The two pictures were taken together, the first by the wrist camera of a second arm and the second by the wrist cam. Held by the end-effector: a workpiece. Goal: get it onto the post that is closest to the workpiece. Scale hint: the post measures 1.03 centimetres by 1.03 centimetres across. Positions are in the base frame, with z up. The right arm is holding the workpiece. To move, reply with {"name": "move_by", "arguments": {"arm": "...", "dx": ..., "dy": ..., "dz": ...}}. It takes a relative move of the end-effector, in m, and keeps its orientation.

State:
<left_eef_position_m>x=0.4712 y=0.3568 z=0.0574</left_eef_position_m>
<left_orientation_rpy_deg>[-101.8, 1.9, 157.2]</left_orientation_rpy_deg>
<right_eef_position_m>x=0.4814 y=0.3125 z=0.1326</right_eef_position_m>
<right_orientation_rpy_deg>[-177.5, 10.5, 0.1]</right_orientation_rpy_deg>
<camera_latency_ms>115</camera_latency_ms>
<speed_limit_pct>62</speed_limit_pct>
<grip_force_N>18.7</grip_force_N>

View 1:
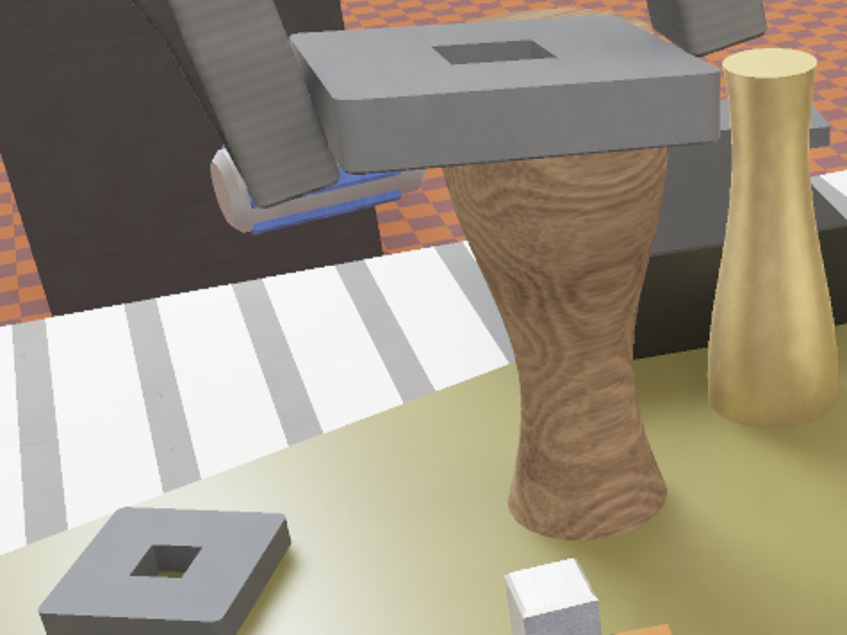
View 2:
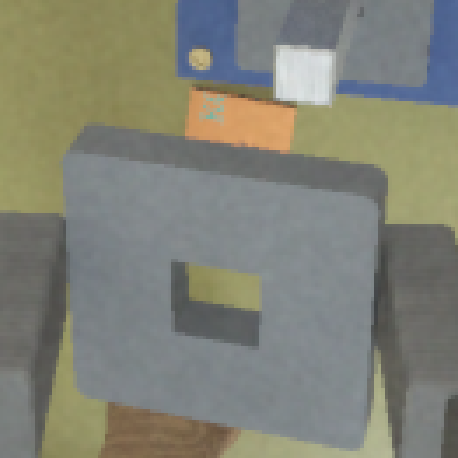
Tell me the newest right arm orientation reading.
[-177.5, 10.5, 0.1]

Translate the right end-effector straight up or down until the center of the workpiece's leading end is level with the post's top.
{"name": "move_by", "arguments": {"arm": "right", "dx": 0.0000, "dy": 0.0000, "dz": -0.0633}}
